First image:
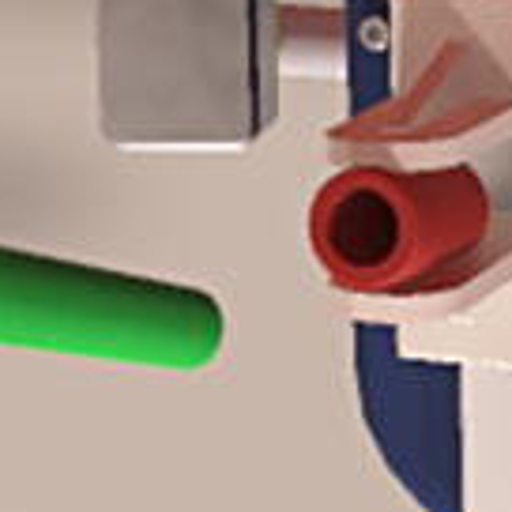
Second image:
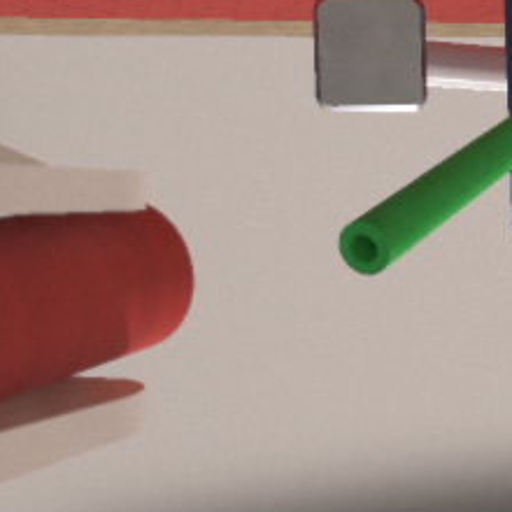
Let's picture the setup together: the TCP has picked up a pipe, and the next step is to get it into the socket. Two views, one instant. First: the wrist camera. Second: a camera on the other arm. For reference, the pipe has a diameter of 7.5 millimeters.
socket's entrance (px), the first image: [362, 227]
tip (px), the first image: [188, 328]
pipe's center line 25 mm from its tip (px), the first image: [32, 301]
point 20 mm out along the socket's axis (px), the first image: [291, 247]
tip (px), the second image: [363, 248]
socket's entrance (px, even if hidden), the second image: [130, 273]
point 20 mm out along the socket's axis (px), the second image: [256, 239]
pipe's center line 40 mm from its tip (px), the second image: [492, 155]
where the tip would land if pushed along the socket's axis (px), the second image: [131, 325]
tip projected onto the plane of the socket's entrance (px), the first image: [363, 270]

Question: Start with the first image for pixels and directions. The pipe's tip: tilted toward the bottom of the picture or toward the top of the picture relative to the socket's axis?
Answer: down

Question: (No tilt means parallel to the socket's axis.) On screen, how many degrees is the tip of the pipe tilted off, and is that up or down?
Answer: 13.8°, down
